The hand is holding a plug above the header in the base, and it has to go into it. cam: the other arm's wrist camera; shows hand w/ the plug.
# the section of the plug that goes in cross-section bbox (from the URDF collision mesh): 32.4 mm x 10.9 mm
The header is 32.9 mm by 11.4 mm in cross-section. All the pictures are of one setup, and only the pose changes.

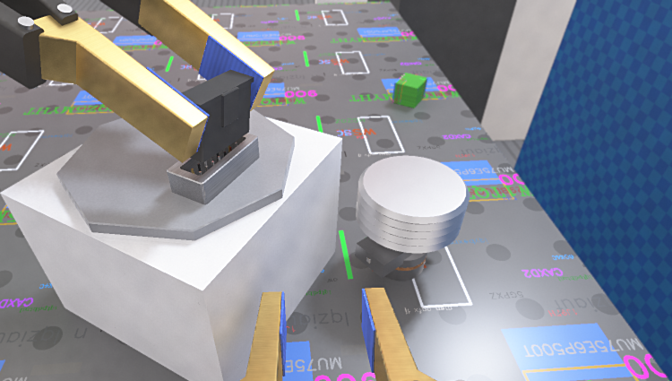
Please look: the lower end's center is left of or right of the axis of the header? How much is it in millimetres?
right, 1.9 mm
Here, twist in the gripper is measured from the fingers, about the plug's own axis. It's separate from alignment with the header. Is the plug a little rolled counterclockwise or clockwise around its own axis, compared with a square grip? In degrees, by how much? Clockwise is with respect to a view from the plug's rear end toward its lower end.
clockwise, 0.2°
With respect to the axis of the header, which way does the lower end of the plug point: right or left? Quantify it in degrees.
left, 6.7°
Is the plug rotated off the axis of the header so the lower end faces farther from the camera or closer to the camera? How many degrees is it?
closer, 0.6°
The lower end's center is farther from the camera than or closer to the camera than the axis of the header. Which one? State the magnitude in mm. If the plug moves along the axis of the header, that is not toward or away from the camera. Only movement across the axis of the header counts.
closer, 1.8 mm

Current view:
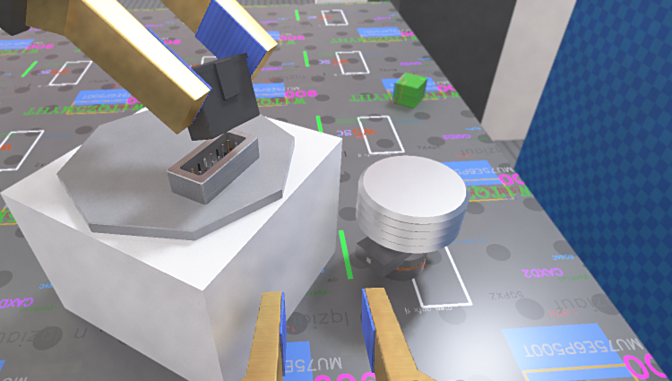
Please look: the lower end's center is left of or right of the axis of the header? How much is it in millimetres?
right, 6.8 mm
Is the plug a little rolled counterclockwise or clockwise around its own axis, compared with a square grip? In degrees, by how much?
counterclockwise, 1.7°
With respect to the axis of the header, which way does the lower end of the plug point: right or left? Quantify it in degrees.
right, 8.3°
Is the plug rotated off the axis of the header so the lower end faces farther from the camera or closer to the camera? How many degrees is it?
closer, 19.4°
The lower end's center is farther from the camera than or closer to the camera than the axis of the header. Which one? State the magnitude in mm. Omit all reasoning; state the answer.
closer, 7.1 mm

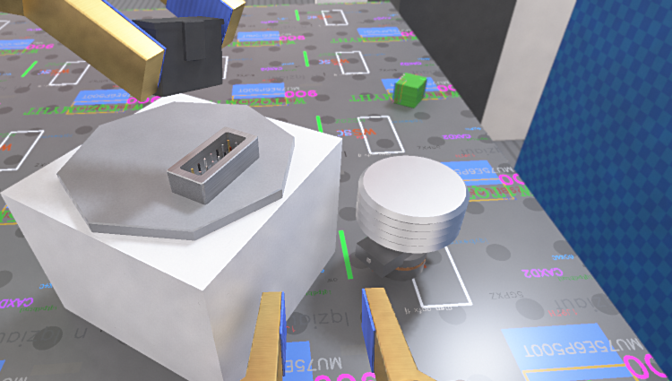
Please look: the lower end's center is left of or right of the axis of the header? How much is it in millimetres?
left, 7.2 mm
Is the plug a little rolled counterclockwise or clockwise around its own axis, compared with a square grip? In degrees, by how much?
clockwise, 4.0°
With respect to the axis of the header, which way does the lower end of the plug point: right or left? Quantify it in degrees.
left, 6.5°
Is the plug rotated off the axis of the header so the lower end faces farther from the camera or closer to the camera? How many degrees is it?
closer, 11.8°
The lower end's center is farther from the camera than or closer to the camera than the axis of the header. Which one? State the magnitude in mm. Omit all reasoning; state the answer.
farther, 3.8 mm

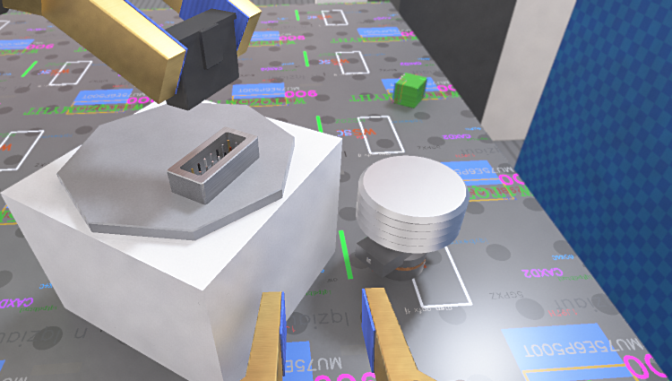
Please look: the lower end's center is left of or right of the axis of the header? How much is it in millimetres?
0.0 mm
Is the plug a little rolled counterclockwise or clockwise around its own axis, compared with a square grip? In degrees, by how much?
0.0°
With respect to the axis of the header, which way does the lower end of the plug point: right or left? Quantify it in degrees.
0.0°
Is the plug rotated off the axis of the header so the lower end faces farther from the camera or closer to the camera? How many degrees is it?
0.0°
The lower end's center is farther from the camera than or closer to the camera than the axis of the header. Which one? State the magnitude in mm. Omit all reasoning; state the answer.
0.0 mm

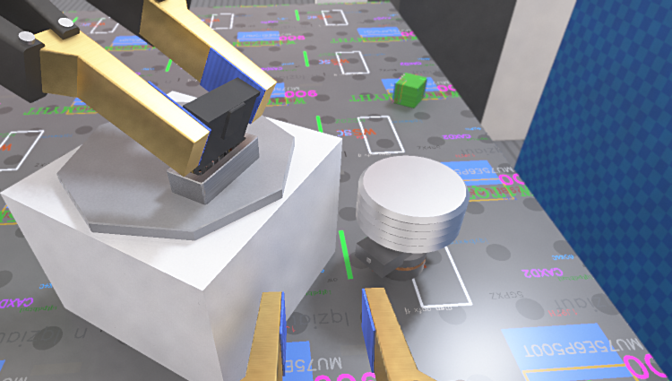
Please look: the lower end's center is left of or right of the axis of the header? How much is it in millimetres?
left, 0.8 mm
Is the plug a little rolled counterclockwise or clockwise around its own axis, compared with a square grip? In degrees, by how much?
clockwise, 0.9°
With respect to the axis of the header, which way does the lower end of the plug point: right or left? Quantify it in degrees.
left, 17.8°
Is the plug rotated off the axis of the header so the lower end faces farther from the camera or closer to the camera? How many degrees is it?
farther, 9.7°
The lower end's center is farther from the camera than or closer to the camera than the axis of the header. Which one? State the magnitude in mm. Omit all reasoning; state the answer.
closer, 3.7 mm

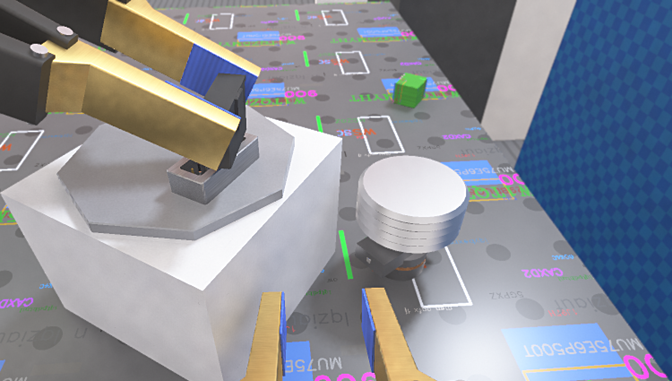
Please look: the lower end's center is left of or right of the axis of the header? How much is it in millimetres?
right, 5.5 mm
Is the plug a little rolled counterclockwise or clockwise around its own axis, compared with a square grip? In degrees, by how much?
0.0°
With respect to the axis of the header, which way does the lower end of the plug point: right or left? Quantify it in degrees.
left, 2.7°
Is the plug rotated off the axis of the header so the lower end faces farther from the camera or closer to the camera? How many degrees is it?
0.0°
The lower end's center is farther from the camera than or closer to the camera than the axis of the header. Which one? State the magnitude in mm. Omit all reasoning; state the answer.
closer, 2.0 mm

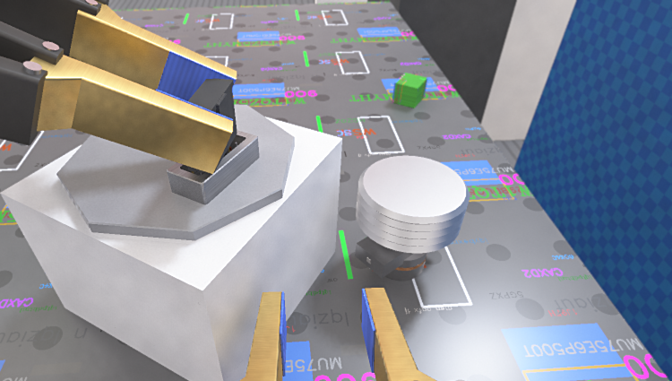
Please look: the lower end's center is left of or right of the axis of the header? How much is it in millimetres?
right, 0.1 mm
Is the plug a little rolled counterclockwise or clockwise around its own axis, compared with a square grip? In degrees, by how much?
clockwise, 15.7°
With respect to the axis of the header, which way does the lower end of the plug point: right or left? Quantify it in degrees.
0.0°
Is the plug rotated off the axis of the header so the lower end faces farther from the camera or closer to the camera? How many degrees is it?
0.0°
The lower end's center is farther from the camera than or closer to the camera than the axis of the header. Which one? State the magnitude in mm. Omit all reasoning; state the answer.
closer, 0.1 mm

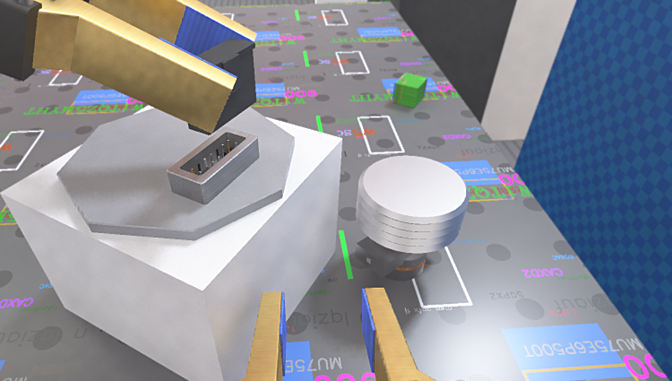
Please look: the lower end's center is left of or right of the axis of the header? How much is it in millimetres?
right, 6.2 mm
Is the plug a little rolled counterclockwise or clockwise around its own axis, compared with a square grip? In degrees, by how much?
clockwise, 25.1°
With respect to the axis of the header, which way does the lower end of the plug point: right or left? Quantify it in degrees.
0.0°
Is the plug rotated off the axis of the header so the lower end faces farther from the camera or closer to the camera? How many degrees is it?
0.0°
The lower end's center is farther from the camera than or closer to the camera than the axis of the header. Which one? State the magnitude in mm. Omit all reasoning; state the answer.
farther, 1.4 mm
